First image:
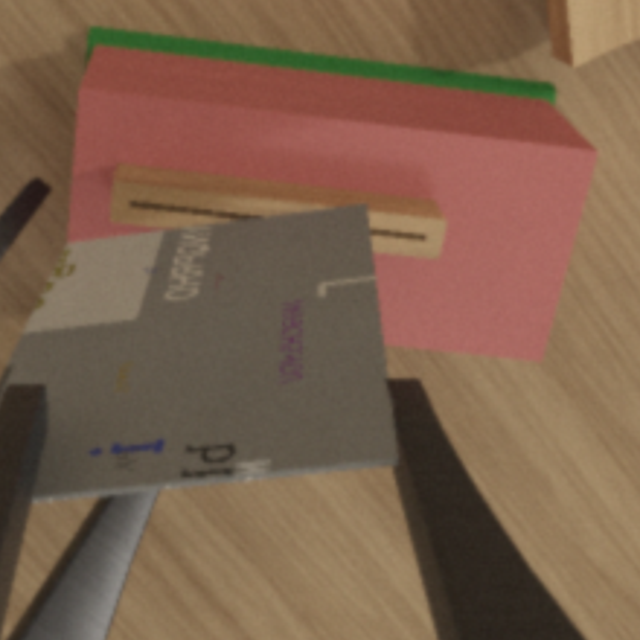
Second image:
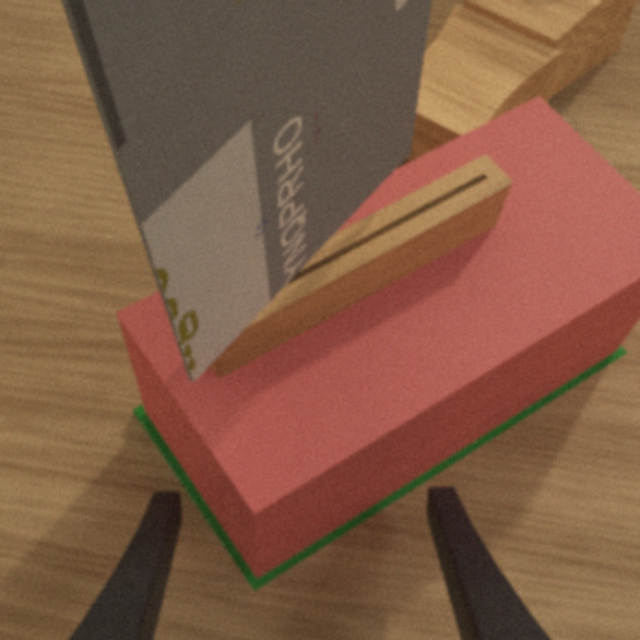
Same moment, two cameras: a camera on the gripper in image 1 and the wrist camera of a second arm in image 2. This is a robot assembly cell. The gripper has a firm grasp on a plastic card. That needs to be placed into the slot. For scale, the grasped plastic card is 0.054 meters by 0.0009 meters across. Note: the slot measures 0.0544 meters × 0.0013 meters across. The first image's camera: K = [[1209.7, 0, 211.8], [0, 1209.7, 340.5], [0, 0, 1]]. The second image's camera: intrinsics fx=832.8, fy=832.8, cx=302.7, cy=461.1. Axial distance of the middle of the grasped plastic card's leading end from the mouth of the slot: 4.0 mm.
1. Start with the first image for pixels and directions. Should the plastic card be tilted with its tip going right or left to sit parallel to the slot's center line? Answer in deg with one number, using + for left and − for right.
5

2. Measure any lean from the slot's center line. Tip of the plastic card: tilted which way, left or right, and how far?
5° to the right

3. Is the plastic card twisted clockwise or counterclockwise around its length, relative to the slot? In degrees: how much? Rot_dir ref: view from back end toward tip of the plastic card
Counterclockwise, 17 deg

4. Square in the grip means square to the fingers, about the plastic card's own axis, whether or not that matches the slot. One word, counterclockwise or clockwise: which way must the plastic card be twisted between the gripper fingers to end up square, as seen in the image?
clockwise

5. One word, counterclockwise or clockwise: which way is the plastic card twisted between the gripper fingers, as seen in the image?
counterclockwise

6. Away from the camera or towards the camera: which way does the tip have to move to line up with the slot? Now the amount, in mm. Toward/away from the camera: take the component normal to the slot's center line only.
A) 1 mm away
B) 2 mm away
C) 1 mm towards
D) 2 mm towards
B

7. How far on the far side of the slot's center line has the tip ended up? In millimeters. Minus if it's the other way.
-2

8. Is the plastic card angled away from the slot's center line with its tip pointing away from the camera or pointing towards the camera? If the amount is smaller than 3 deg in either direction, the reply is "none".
none

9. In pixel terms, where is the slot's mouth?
[278, 221]

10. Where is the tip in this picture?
[215, 225]

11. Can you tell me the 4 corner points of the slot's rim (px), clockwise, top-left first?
[135, 201], [420, 234], [419, 240], [134, 207]

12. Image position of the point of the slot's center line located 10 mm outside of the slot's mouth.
[281, 241]

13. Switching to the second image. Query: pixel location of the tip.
[305, 261]

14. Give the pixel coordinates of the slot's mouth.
[359, 242]

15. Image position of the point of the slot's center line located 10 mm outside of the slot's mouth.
[366, 201]

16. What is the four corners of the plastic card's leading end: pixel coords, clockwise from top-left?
[401, 156], [405, 159], [199, 376], [195, 373]

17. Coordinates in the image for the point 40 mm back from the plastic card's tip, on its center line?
[298, 56]

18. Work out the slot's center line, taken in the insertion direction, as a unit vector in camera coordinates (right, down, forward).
[-0.04, 0.40, 0.91]

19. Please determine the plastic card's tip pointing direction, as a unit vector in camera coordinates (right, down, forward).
[0.02, 0.35, 0.94]

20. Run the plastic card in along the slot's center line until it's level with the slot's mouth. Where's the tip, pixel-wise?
[304, 276]

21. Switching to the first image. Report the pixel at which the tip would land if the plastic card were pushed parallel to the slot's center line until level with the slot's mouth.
[215, 217]

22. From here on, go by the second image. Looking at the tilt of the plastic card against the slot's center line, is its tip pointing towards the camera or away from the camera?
Away

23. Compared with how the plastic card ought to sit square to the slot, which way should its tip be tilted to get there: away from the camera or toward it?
Toward it
